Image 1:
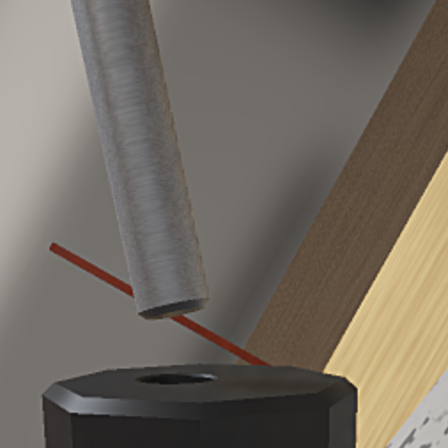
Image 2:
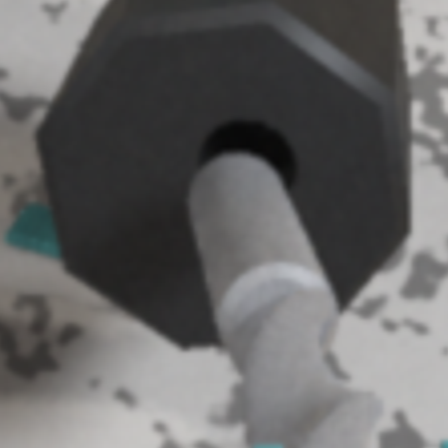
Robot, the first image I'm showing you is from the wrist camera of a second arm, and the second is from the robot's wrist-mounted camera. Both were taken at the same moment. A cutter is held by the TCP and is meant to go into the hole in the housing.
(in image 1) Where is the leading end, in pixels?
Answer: x=175, y=313

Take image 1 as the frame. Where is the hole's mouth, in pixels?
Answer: x=176, y=378

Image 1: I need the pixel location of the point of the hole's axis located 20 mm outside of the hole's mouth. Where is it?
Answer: x=173, y=254

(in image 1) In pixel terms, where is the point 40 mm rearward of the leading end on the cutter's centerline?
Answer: x=122, y=62

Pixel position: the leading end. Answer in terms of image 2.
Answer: x=235, y=198

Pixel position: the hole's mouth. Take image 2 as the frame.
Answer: x=245, y=167

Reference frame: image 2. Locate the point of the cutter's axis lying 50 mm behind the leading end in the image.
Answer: x=277, y=317

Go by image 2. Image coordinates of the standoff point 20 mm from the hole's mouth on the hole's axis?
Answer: x=233, y=228

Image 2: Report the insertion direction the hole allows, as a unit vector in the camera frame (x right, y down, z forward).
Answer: [0.03, -0.44, 0.90]

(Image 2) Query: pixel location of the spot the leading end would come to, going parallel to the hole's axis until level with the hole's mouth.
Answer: x=242, y=167

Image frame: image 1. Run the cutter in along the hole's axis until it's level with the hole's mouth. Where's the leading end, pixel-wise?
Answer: x=177, y=378

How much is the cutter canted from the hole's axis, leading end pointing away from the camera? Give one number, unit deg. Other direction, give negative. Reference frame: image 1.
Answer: -8

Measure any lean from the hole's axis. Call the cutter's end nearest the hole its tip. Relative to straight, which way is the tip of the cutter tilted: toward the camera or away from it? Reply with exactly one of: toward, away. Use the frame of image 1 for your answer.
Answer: toward

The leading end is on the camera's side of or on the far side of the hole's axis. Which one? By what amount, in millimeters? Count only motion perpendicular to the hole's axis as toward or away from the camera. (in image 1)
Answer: Camera's side, 0.4 mm

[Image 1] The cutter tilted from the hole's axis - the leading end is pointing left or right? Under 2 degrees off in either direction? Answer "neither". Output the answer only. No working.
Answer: Right

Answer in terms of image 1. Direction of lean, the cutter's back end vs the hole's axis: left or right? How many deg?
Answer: Left, 11 degrees

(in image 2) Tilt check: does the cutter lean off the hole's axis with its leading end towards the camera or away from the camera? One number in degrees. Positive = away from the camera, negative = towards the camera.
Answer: 11

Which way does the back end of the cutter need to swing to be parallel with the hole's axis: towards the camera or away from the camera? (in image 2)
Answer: Away
